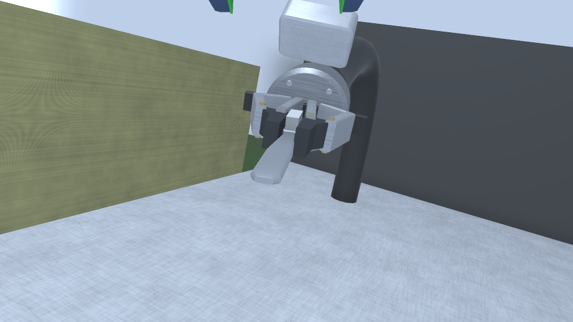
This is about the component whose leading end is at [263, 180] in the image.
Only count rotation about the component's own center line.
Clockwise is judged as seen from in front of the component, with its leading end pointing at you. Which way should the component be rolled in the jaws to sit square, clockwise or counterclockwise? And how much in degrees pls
3.9° clockwise
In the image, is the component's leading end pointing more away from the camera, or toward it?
toward
